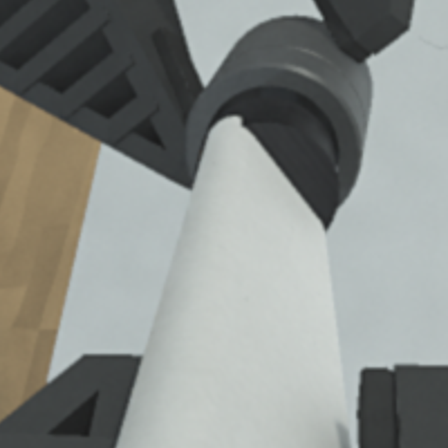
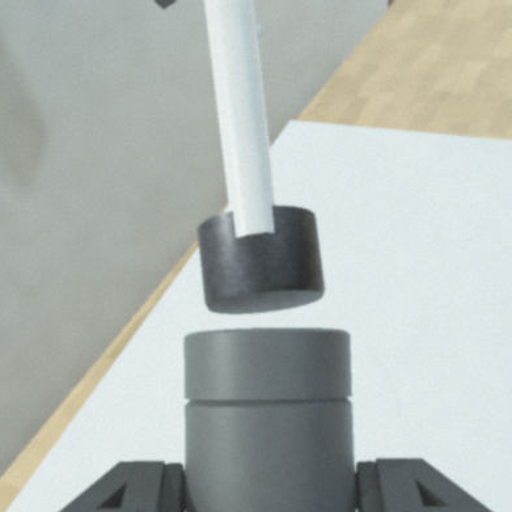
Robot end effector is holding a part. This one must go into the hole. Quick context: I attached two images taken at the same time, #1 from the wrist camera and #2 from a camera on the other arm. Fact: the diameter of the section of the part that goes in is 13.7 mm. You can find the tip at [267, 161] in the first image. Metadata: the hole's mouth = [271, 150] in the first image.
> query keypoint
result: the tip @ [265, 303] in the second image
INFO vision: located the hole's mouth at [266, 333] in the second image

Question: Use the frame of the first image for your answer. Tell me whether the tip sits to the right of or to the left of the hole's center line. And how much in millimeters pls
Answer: 0 mm
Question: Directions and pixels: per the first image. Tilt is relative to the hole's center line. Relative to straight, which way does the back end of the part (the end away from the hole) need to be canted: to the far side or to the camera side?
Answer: Far side
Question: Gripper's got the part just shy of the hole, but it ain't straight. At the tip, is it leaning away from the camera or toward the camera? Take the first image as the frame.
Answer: Away
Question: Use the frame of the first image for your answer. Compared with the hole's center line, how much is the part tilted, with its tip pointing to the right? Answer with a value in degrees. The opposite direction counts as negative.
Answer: -6
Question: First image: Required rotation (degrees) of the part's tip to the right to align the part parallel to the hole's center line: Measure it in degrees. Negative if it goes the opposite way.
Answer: 6
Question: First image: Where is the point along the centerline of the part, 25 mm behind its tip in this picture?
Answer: [261, 261]
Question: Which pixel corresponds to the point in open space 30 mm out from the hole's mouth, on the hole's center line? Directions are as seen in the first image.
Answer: [223, 270]
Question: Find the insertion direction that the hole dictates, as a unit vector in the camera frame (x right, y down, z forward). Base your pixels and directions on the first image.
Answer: [0.19, -0.28, 0.94]
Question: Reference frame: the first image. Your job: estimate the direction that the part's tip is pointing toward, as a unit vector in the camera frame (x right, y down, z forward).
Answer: [0.08, -0.27, 0.96]
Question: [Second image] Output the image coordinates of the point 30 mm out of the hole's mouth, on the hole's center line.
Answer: [260, 74]
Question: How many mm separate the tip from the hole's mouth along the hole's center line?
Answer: 3 mm
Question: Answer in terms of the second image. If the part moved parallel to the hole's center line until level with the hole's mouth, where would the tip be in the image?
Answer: [266, 333]
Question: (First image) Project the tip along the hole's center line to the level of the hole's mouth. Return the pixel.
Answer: [271, 150]
